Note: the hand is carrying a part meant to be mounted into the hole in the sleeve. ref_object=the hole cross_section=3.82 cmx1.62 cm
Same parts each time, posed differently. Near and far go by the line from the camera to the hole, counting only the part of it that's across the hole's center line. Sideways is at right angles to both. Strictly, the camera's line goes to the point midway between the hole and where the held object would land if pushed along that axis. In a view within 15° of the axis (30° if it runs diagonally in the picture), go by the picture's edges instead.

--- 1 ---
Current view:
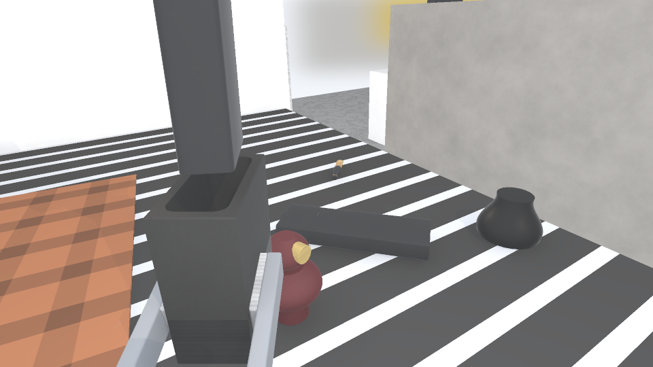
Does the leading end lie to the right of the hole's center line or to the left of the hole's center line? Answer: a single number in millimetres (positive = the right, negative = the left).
1.3
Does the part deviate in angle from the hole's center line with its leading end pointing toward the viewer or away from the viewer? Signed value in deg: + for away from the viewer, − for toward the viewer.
-5
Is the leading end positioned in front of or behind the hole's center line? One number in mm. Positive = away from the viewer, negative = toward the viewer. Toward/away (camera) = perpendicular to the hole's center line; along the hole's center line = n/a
0.2
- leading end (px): (216, 154)
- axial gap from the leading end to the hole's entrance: 7.6 mm

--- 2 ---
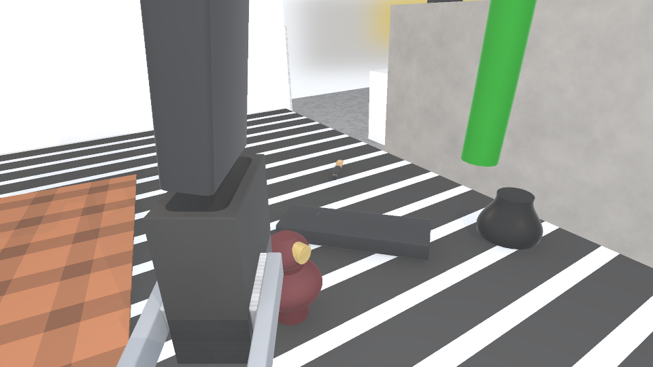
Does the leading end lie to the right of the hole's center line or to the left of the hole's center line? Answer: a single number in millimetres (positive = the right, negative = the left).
-0.8
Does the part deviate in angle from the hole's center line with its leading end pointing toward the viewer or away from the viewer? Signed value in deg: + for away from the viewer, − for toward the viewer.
5
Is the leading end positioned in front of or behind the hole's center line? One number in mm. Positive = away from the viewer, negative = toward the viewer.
-2.3
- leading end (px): (209, 163)
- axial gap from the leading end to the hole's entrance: 6.2 mm

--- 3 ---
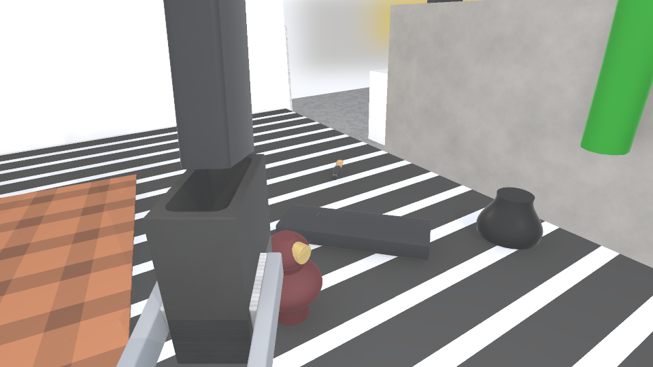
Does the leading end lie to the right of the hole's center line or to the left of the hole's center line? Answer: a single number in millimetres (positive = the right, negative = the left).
3.2
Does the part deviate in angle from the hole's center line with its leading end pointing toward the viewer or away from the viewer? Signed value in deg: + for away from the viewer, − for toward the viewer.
-11
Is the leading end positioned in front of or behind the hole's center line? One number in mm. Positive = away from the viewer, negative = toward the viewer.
6.9
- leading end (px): (222, 158)
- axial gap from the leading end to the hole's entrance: 3.8 mm

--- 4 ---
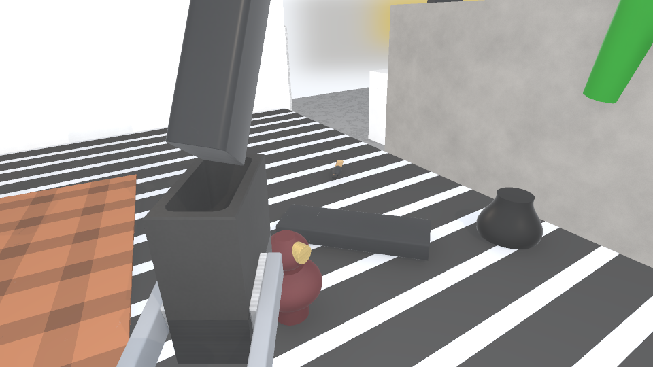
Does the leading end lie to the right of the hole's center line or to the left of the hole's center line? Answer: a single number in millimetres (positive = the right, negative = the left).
0.0
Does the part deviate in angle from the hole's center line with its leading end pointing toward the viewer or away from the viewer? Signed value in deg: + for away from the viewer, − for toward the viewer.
-25
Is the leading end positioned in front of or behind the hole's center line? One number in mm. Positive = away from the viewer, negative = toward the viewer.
-7.3
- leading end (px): (211, 155)
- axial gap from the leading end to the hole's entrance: 10.1 mm

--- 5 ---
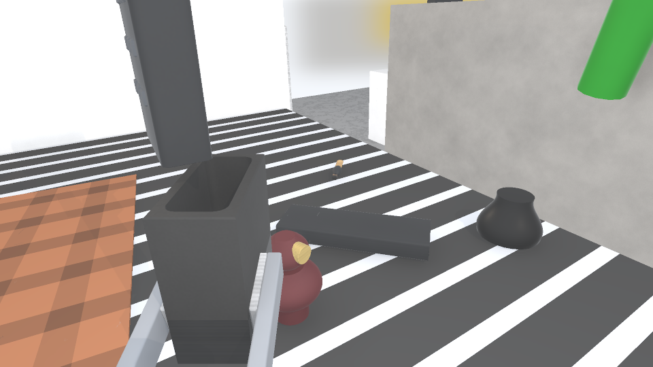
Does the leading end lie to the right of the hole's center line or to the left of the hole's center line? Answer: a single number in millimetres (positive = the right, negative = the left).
-9.0
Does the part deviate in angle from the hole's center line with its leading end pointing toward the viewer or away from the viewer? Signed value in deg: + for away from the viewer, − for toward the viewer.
0
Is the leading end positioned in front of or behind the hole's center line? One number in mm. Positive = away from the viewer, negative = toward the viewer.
12.0
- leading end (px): (177, 145)
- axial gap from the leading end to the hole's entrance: 7.8 mm

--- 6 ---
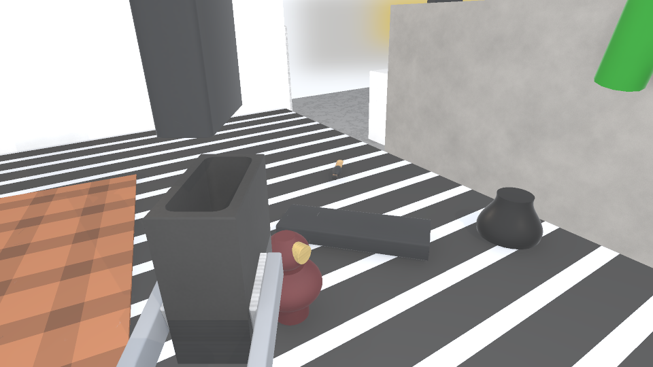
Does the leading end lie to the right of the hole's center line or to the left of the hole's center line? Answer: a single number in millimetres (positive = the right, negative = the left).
0.0
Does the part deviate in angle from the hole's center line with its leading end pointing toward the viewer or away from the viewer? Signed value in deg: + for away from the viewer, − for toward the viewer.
0
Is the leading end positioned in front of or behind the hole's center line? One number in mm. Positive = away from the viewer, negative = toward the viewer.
0.0
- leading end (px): (205, 118)
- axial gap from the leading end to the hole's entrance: 18.4 mm

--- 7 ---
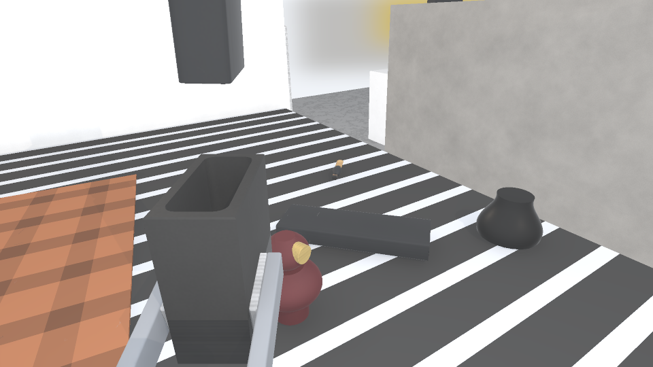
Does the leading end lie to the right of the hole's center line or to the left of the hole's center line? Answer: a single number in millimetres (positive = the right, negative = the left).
4.4
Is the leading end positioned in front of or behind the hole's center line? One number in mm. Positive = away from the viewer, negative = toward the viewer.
13.7
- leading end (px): (216, 73)
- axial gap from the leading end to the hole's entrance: 28.2 mm

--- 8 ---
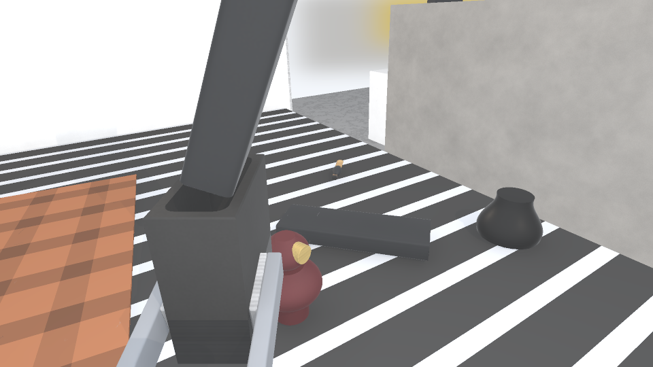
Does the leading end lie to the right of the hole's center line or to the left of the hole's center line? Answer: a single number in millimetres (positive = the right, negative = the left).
2.3
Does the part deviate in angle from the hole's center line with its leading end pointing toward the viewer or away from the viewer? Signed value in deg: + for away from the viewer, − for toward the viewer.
10
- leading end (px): (220, 161)
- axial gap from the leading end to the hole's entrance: 5.9 mm
